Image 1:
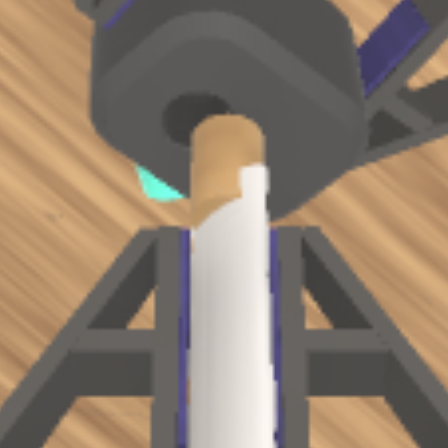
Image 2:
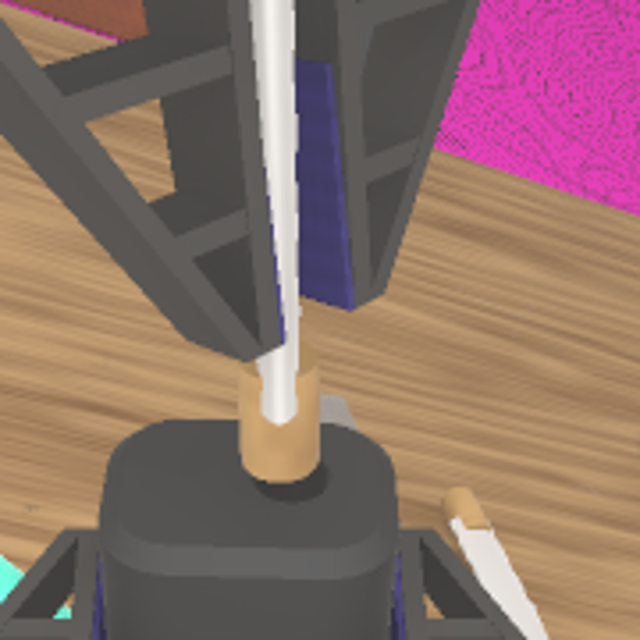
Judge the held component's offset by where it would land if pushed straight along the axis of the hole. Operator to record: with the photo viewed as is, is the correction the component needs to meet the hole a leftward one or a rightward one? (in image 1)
Leftward
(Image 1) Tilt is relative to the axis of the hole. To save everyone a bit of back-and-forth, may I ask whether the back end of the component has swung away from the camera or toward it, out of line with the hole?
Away
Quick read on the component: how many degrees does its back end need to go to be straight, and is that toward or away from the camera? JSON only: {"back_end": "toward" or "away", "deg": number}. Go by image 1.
{"back_end": "toward", "deg": 5}
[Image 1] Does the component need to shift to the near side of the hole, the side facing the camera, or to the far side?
far
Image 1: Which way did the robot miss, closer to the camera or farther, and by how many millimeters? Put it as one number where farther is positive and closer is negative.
-1.2 mm
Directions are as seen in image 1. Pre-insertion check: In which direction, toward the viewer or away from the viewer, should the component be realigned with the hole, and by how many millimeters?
Away from the viewer, 1.2 mm
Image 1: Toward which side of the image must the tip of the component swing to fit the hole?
Left
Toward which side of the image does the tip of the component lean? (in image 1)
Right
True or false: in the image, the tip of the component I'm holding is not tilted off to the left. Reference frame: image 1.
True
